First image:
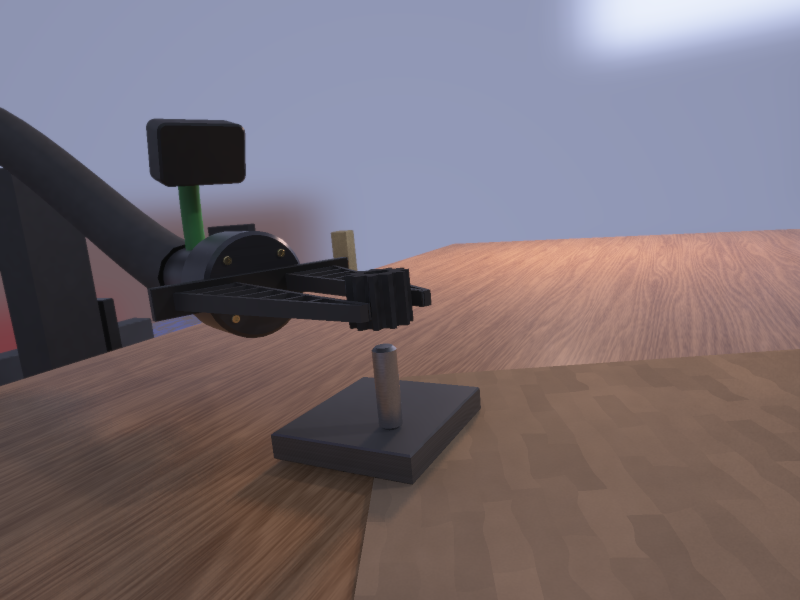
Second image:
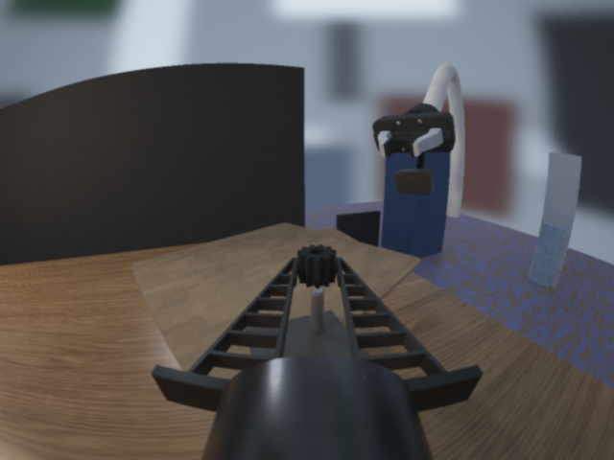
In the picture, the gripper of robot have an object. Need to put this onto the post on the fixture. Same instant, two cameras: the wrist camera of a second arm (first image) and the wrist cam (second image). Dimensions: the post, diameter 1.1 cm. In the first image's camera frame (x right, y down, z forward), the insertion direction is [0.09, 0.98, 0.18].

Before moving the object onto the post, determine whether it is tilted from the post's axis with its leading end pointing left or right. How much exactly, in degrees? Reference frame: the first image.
0°
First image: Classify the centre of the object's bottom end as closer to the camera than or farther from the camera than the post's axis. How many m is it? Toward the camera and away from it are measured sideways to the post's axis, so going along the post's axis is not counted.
0.000 m
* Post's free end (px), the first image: [383, 346]
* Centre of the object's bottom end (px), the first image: [381, 323]
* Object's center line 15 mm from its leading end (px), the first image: [378, 289]
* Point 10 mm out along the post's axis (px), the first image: [381, 323]
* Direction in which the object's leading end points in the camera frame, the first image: [0.09, 0.98, 0.16]
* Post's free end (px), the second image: [317, 290]
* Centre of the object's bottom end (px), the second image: [317, 279]
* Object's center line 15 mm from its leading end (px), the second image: [317, 261]
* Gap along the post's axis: 0.010 m
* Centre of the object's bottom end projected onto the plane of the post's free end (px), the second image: [317, 290]
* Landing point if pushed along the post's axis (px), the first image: [383, 345]
